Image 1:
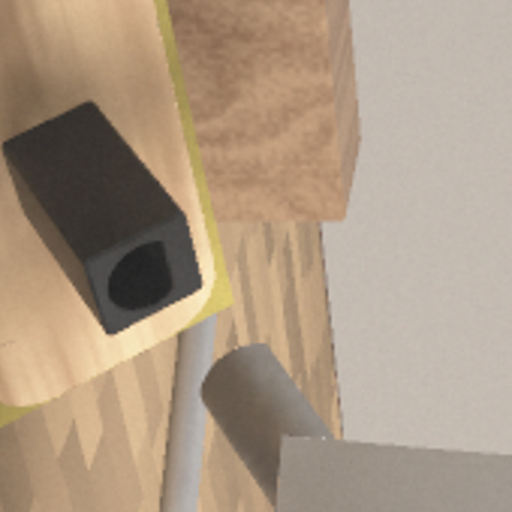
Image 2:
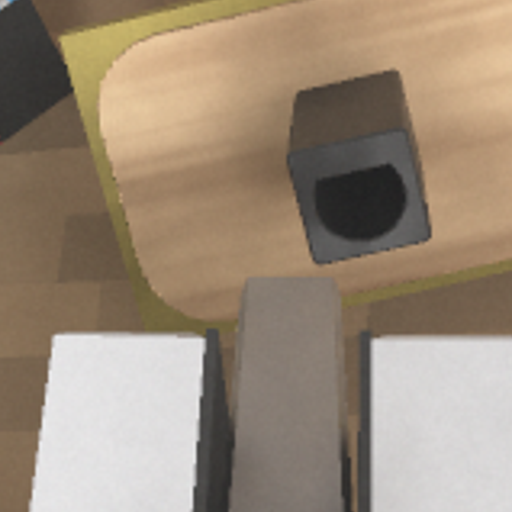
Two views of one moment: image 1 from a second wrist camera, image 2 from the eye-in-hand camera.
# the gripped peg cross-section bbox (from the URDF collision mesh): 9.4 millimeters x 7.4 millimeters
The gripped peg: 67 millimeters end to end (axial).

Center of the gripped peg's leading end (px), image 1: (238,374)
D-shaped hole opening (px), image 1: (146,277)
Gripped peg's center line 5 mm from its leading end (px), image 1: (261,407)
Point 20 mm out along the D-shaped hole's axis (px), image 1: (227,384)
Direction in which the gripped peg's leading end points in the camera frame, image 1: [-0.52, -0.67, 0.53]
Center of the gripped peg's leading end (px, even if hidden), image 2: (290,301)
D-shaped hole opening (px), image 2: (359,198)
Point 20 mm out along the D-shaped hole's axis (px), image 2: (360,264)
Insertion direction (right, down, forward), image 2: [0.02, -0.23, 0.97]
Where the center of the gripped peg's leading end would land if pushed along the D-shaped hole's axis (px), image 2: (298,213)
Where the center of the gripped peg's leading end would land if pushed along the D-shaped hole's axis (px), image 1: (133,237)
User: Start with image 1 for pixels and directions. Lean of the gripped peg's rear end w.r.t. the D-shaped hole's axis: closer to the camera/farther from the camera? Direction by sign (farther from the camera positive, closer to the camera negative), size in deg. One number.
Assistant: 1
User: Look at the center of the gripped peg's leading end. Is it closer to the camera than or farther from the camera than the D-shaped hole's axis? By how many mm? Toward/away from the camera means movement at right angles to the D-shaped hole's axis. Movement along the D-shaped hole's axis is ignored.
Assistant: Closer, 6.6 mm
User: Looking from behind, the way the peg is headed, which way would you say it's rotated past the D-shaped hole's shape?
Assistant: Clockwise.
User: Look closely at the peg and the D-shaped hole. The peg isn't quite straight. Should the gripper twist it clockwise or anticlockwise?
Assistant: anticlockwise
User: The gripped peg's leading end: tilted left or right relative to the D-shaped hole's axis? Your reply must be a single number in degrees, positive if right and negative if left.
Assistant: 2
